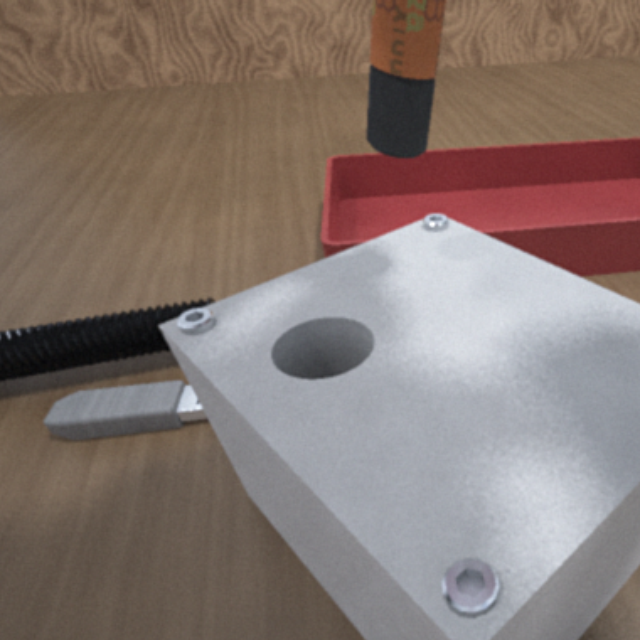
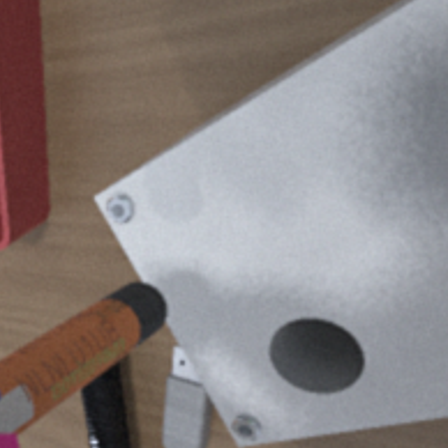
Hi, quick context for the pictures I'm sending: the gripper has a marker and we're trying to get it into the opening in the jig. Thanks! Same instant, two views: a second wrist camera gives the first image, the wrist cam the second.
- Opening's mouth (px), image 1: (323, 346)
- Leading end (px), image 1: (396, 148)
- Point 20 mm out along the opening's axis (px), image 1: (297, 244)
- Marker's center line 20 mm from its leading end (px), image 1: (407, 21)
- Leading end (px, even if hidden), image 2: (141, 307)
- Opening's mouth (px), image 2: (314, 356)
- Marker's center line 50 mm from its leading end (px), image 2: (3, 400)
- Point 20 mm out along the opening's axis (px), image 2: (275, 405)
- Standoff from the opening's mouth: 24.9 mm
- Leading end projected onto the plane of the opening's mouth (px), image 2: (199, 257)
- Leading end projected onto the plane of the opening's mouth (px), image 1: (408, 265)
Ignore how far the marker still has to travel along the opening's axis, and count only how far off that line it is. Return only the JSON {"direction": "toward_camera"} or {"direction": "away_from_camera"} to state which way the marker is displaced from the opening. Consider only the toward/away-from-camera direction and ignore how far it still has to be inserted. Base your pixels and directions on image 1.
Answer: {"direction": "away_from_camera"}
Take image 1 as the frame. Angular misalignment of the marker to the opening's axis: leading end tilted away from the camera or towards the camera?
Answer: Away
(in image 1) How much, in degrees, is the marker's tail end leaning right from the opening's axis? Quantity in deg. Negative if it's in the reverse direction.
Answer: 11
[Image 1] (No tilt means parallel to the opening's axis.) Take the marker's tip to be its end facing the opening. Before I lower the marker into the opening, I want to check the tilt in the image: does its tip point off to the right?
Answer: No
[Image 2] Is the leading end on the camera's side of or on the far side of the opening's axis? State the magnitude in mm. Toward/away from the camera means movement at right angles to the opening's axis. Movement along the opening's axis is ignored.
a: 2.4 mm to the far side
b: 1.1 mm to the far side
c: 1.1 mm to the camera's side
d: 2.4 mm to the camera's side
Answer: d
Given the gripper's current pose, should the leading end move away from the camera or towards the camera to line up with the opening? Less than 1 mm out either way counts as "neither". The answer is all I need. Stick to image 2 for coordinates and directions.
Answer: Away
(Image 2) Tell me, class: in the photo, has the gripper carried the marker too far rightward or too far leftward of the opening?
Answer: It has carried it too far leftward.
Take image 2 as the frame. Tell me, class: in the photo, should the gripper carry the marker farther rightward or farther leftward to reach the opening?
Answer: It should carry it farther rightward.
